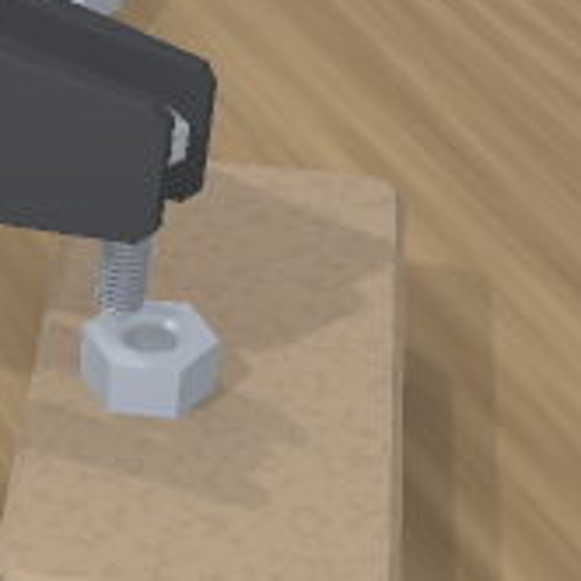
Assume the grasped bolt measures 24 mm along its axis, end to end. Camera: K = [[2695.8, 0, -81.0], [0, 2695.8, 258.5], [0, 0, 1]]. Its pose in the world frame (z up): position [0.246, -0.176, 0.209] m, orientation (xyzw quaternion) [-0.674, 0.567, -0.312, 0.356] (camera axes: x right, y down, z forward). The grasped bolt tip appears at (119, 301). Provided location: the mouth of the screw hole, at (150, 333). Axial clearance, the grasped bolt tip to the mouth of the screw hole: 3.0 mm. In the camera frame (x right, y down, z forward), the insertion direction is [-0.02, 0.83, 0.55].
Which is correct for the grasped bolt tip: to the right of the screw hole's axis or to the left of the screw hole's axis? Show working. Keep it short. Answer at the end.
Bottom at (119, 301), screw hole at (150, 333)
Gap along the axis ≈ 3.0 mm
Pushed straight in, it lands at (117, 323)
Its miss has a component of 33.7 px to the left
Scale that way ≈ 8.65 px/mm
Offset = 33.7 / 8.65 = 3.9 mm
So: left
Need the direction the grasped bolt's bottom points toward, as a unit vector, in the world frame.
[-0.09, 0.04, -1.00]
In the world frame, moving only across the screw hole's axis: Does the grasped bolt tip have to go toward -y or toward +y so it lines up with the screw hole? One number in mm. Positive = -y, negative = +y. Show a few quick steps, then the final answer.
Move to the right ≈ 3.9 mm, along [0.05, -1.00, 0.00]
Move away from the viewer ≈ -1.5 mm, along [1.00, 0.05, 0.00]
y: 3.9 × -1.0 + -1.5 × 0.05 = -4.0 mm
So: 4.0
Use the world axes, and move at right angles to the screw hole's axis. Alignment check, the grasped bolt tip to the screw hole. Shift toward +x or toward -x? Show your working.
Move to the right ≈ 3.9 mm, along [0.05, -1.00, 0.00]
Move away from the viewer ≈ -1.5 mm, along [1.00, 0.05, 0.00]
x: 3.9 × 0.05 + -1.5 × 1.0 = -1.3 mm
So: -x
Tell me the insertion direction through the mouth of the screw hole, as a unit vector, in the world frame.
[0.00, 0.00, -1.00]
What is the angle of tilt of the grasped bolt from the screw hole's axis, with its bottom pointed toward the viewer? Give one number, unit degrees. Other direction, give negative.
5
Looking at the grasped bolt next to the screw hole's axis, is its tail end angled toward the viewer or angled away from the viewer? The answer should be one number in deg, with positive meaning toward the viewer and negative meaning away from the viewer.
-5
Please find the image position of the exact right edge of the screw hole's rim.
(177, 335)
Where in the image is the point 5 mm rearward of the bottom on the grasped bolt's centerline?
(123, 264)
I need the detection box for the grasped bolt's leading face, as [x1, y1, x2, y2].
[94, 289, 144, 314]
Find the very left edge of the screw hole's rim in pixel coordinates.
(124, 331)
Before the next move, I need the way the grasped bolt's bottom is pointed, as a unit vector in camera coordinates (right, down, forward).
[-0.07, 0.88, 0.48]
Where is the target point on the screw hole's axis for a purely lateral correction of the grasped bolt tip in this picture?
(152, 311)
